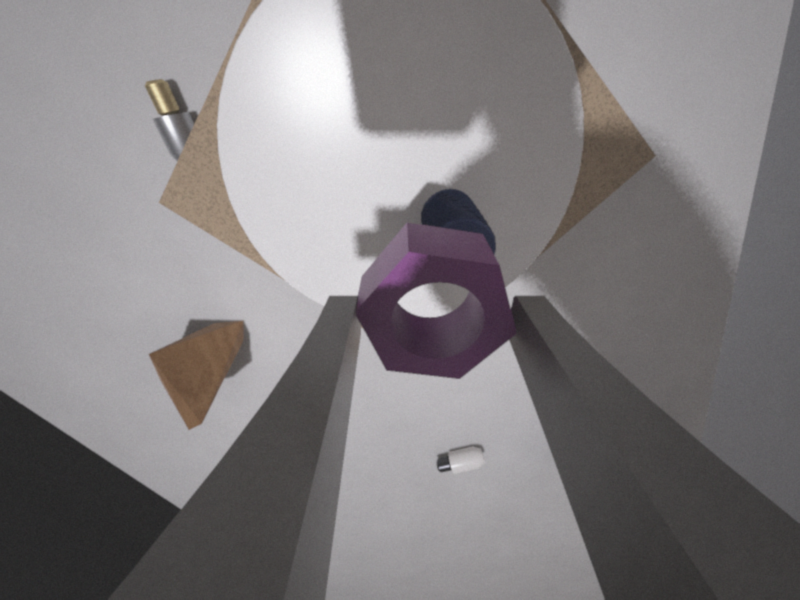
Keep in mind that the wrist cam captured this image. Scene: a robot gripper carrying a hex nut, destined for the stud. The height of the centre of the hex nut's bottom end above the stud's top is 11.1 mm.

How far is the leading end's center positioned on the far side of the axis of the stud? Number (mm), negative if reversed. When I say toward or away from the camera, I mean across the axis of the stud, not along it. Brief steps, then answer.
Leading end at (431, 285), stud at (462, 251)
Gap along the axis ≈ 11.1 mm
Pushed straight on, it lands at (427, 265)
Its miss has a component of 2.8 px away from the camera
Scale that way ≈ 3.07 px/mm
Offset = 2.8 / 3.07 = 0.9 mm
Answer: 0.9
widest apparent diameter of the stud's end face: 65 px
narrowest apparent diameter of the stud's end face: 56 px
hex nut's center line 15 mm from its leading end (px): (436, 318)
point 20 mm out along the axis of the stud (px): (477, 288)
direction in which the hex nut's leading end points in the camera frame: [0.00, -0.54, 0.84]
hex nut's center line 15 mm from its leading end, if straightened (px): (437, 319)
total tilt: 2°
